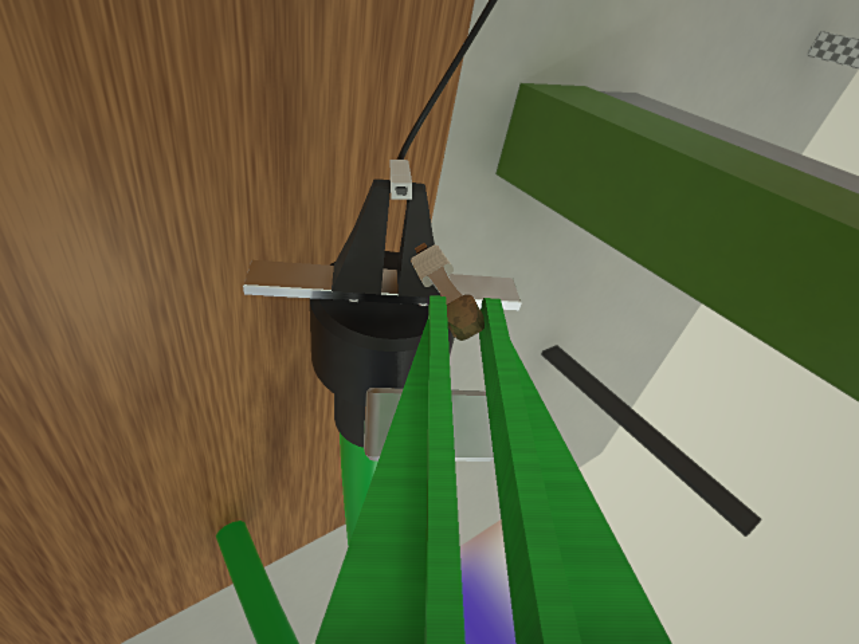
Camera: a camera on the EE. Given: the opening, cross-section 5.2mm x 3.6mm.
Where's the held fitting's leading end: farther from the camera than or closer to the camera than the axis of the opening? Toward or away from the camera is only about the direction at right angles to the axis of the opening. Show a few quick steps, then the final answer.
Tip at (421, 248), opening at (401, 191)
Gap along the axis ≈ 18.9 mm
Pushed straight in, it lands at (417, 227)
Its miss has a component of 38.4 px farther from the camera
Scale that way ≈ 2.33 px/mm
Offset = 38.4 / 2.33 = 16.5 mm
Final answer: farther

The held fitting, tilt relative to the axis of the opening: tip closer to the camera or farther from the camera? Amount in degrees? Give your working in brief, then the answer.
Tip at (421, 248)
50 mm back along its center line: (458, 307)
If it were straight, that would be at (433, 324)
The difference has a component of 11.5 px closer to the camera
At about 2.71 px/mm, that's 11.5 / 2.71 = 4.2 mm
Its rear end leans asin(4.2 / 50) = 5° that way, so its tip points farther from the camera
Final answer: 5° farther

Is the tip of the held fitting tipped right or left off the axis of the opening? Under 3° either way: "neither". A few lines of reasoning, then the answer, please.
Tip at (421, 248)
50 mm back along its center line: (458, 307)
If it were straight, that would be at (433, 324)
The difference has a component of 26.1 px right
At about 3.34 px/mm, that's 26.1 / 3.34 = 7.8 mm
Its rear end leans asin(7.8 / 50) = 9° that way, so its tip points left
Final answer: left
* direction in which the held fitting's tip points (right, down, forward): [-0.24, -0.49, 0.84]
